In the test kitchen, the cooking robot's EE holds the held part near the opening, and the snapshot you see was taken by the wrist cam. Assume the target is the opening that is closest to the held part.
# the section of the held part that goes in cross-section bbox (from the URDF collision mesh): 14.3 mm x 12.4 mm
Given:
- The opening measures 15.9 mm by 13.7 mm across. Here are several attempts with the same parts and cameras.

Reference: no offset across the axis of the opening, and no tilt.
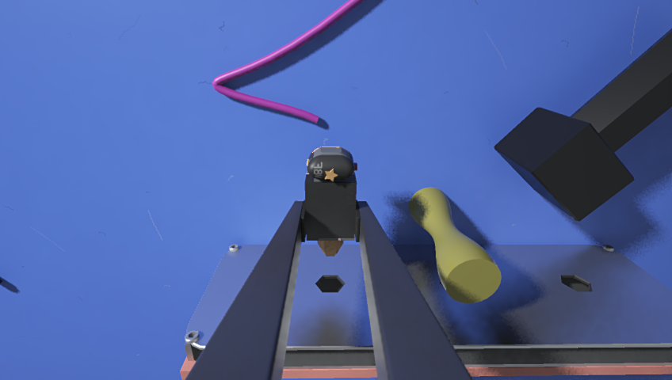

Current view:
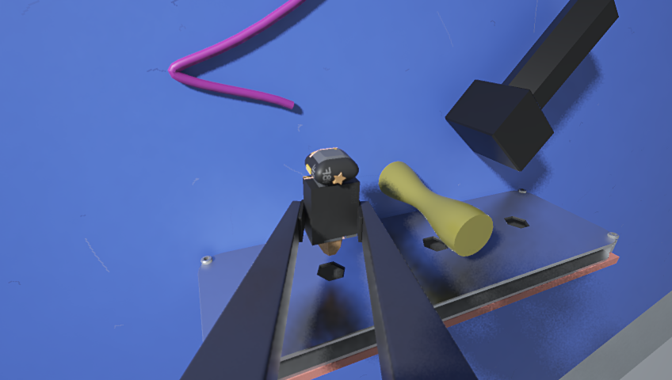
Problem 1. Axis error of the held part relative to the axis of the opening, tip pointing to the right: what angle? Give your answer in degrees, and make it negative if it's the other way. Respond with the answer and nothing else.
0

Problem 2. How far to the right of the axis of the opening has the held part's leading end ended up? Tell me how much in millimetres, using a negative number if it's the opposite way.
-0.6
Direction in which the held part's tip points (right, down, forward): [-0.02, 0.88, 0.48]

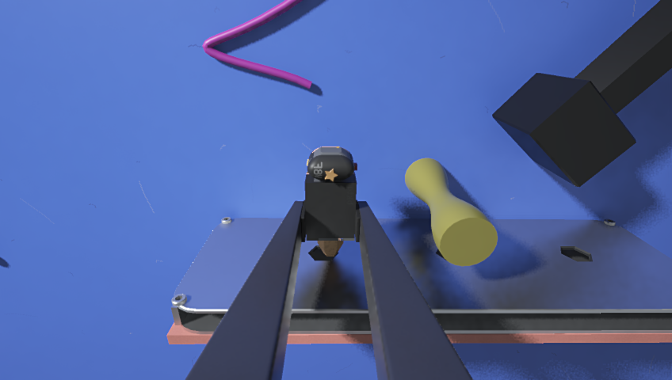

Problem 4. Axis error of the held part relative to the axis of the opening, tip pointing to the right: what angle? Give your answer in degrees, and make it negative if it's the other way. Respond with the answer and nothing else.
0

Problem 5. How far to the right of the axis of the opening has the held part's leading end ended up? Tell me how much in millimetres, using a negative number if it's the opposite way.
+3.9
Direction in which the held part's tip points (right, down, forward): [-0.02, 0.91, 0.41]
